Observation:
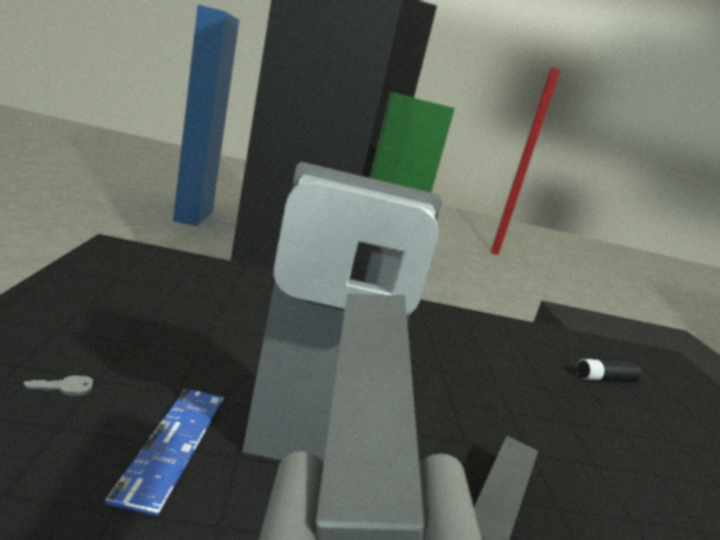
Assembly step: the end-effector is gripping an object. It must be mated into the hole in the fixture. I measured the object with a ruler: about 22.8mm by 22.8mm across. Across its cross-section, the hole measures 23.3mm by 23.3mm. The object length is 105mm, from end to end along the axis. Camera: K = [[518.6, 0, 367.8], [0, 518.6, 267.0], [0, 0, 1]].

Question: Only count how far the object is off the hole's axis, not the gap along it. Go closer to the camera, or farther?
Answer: Closer.

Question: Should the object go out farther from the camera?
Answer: No

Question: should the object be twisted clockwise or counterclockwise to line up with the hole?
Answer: clockwise

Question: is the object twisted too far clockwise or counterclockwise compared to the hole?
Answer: counterclockwise

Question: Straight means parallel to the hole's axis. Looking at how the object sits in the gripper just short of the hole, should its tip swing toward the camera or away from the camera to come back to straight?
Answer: Its tip should swing 6° away from the camera.

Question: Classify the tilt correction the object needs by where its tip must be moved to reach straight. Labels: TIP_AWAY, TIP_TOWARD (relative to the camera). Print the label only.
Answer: TIP_AWAY

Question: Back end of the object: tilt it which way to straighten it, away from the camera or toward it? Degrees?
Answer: Toward the camera, 6°
